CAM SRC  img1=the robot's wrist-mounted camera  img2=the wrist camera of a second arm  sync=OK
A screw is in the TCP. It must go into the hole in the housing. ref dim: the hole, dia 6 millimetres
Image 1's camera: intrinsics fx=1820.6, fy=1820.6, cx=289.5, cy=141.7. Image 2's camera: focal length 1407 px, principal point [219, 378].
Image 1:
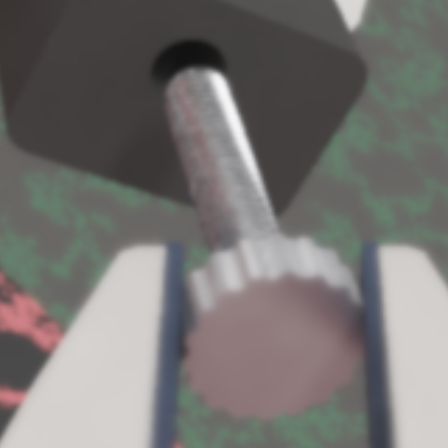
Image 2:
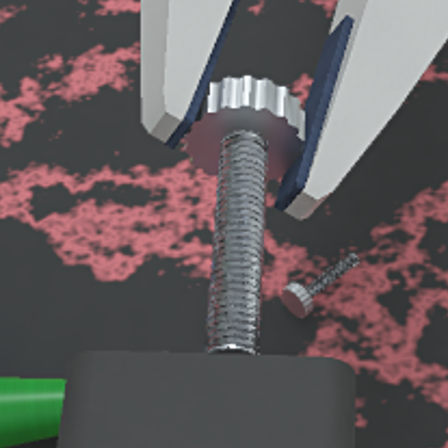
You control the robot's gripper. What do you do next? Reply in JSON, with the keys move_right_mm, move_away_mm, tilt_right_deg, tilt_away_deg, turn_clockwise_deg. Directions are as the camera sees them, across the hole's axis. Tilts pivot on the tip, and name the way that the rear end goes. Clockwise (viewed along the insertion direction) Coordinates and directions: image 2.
{"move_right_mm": 0.0, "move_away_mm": 0.1, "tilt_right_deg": 0, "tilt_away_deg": 0, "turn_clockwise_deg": 0}
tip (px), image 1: [195, 94]
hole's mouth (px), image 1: [188, 72]
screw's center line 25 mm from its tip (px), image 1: [263, 303]
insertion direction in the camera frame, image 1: [-0.21, -0.56, 0.80]
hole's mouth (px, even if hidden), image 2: [228, 393]
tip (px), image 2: [230, 362]
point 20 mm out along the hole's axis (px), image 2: [239, 217]
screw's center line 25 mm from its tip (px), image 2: [244, 151]
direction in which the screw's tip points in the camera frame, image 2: [-0.06, 0.85, -0.53]
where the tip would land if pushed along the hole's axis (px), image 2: [229, 393]
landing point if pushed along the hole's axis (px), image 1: [188, 71]
